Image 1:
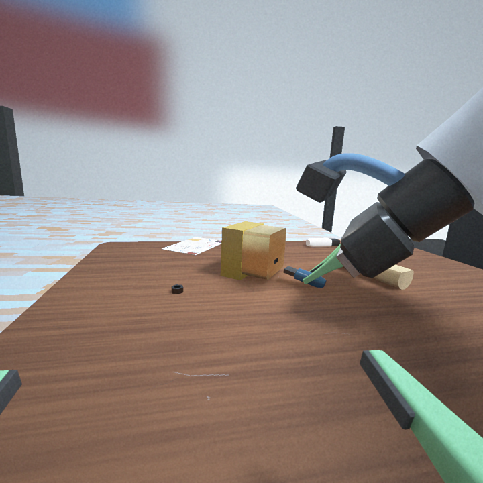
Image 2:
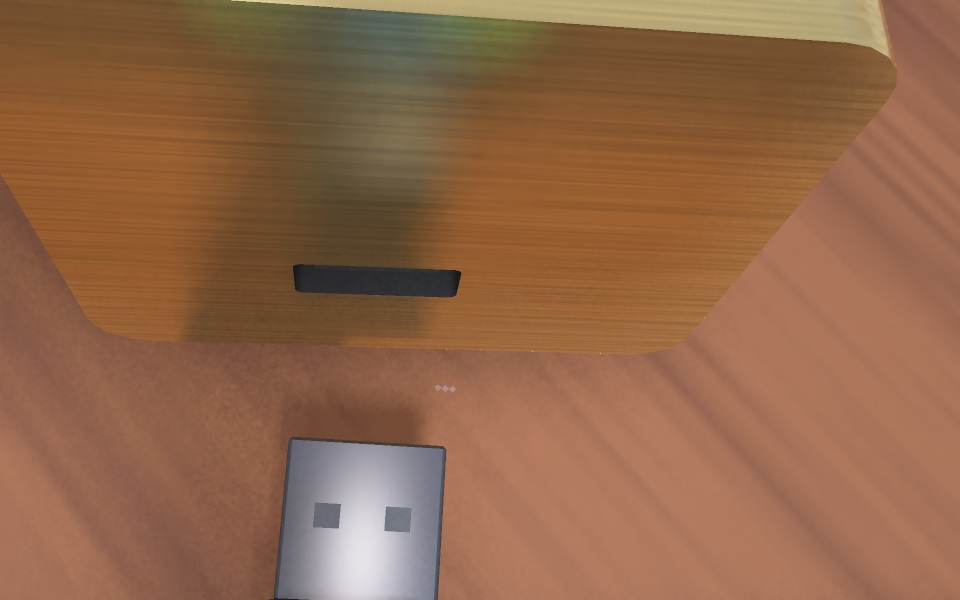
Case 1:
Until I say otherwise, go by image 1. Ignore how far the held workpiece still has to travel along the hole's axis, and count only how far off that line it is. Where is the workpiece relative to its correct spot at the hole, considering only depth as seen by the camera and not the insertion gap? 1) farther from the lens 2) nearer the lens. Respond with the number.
1

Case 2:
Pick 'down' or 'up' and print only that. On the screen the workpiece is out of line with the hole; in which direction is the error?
down

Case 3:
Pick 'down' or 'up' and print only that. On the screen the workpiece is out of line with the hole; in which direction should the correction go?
up

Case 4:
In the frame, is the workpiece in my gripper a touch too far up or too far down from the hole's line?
down

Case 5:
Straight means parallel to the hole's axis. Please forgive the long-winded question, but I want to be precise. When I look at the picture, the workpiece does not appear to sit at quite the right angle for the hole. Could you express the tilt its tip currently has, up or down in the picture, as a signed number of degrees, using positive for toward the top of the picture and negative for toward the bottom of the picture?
+10°
